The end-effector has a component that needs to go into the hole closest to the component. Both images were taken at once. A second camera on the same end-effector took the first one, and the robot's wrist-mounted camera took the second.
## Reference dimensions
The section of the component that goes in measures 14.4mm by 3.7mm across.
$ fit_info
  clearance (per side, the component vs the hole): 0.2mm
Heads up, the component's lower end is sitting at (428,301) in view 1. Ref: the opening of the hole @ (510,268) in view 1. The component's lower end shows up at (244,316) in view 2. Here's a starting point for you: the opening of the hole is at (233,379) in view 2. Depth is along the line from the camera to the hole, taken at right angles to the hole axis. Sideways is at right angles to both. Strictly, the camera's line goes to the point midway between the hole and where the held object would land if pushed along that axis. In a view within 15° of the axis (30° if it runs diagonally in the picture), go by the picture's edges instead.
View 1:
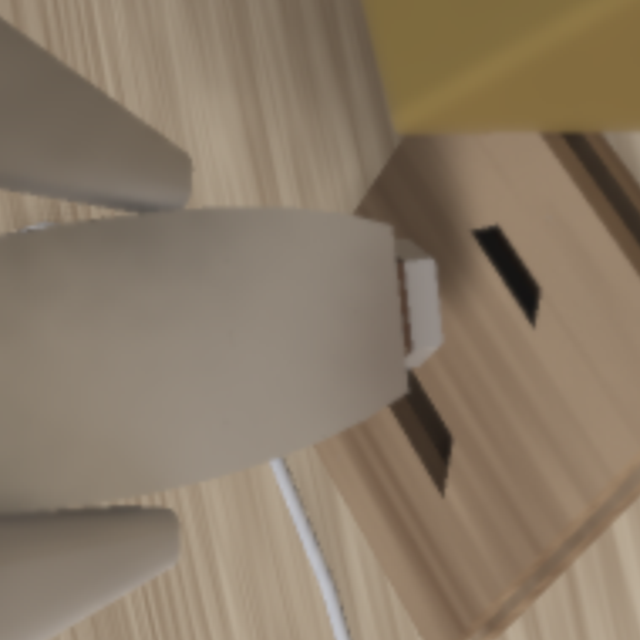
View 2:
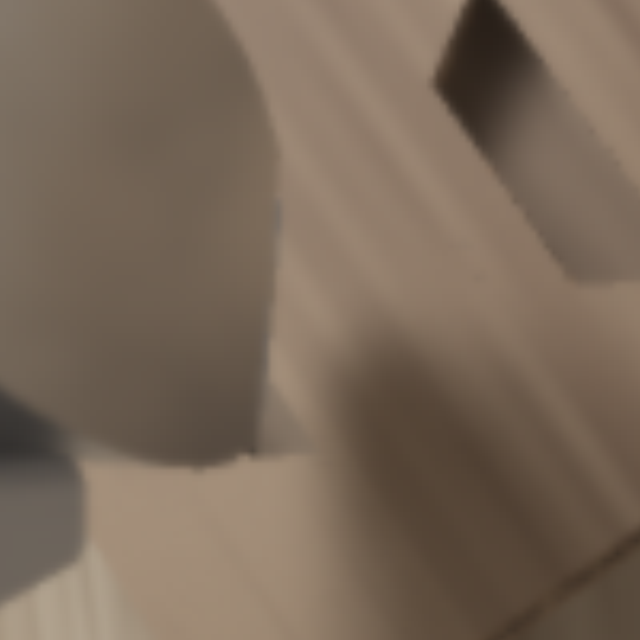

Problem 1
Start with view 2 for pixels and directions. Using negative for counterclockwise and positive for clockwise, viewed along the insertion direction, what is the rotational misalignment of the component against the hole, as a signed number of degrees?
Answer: +39°

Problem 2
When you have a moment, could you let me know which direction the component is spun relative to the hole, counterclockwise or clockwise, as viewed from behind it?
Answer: Clockwise

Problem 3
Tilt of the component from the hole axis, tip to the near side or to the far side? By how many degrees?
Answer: near side, 2°

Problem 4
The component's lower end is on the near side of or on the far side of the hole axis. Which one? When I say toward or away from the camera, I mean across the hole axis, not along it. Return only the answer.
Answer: near side

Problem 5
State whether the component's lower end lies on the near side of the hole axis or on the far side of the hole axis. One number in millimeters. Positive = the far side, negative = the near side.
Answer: -1.8

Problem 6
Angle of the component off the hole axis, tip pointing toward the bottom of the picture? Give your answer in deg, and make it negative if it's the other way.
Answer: +1

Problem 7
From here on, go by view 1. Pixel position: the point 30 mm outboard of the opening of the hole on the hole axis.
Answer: (299,289)

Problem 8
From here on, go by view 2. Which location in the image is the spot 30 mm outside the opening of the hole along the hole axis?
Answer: (95,317)

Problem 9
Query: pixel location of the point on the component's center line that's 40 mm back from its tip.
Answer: (28,176)

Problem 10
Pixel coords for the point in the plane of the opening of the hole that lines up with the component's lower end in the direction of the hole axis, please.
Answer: (283,337)

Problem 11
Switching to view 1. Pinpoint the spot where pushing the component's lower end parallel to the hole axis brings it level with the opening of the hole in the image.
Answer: (492,294)
